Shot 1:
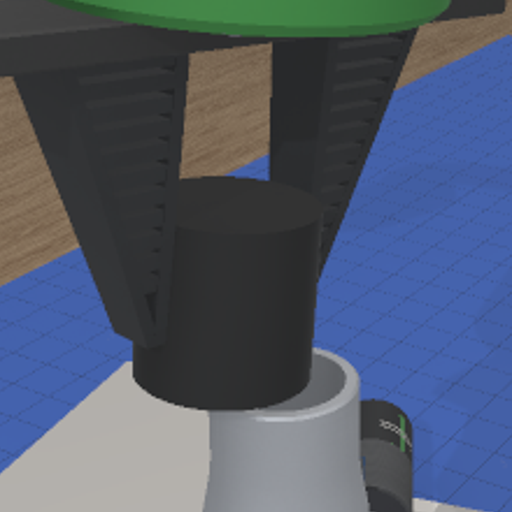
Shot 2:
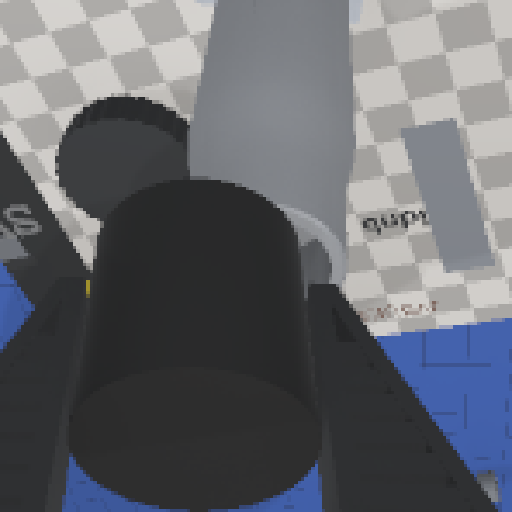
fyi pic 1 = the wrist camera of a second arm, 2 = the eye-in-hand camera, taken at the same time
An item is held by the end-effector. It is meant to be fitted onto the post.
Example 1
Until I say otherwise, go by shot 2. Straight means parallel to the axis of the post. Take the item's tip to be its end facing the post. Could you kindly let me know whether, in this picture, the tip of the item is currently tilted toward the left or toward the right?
The tip is tilted toward the left.

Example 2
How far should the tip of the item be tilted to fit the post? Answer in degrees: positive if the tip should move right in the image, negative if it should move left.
+6°

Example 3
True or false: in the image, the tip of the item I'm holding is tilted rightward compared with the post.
False

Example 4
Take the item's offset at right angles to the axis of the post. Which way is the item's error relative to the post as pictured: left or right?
Left

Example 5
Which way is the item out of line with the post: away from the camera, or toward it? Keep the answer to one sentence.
It is out of line toward the camera.

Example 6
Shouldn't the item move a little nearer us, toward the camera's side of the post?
No

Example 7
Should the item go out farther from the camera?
Yes
